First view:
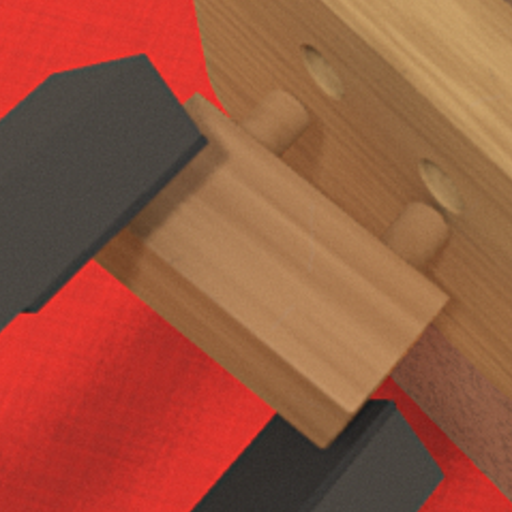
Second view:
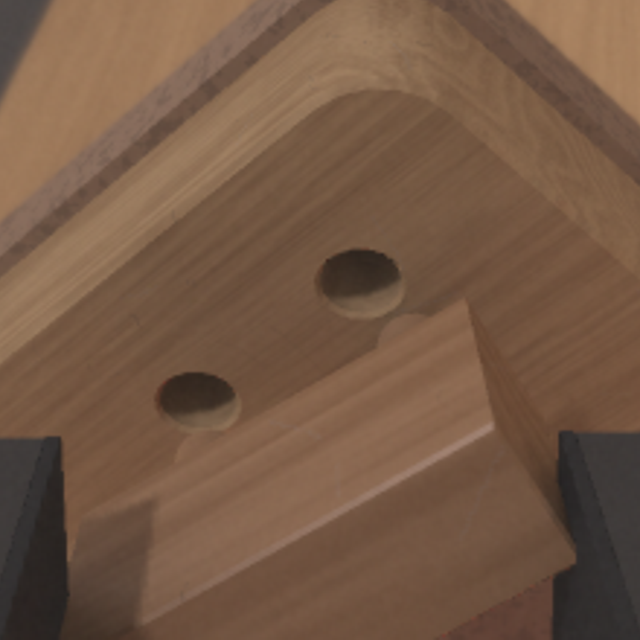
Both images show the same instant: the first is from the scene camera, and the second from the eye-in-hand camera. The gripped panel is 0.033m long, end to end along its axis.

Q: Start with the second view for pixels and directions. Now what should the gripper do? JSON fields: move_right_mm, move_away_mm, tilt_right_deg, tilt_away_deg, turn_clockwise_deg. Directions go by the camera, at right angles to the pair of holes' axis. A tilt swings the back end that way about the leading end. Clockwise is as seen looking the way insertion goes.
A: {"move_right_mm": -4.0, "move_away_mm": -3.7, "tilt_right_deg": -2, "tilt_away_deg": 16, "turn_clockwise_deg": -13}

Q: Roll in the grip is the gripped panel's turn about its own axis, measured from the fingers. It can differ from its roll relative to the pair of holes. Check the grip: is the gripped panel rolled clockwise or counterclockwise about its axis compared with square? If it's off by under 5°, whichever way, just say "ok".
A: Counterclockwise

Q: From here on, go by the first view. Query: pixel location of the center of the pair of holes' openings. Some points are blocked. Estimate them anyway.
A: (380,128)

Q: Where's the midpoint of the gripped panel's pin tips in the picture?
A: (360,163)

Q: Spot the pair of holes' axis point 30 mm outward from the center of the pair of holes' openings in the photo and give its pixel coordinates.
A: (207,259)

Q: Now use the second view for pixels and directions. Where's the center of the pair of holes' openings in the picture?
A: (276,345)

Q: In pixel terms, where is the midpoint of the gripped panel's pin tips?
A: (310,401)

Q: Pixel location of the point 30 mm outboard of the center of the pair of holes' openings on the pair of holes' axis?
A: (252,596)

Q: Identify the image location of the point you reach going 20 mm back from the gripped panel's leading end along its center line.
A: (311,518)

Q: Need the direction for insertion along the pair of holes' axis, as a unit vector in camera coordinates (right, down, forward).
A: [0.04, -0.48, 0.88]

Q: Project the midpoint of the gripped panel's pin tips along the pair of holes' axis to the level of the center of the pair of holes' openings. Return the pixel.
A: (312,374)

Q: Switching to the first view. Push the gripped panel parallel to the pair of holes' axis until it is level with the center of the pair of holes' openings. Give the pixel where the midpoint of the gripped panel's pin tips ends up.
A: (380,148)

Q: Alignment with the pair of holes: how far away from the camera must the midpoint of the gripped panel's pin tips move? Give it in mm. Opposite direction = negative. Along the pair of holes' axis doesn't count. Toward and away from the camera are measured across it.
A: -5.0

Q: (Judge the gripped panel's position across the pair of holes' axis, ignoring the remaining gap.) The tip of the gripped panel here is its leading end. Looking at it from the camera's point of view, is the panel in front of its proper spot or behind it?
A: behind
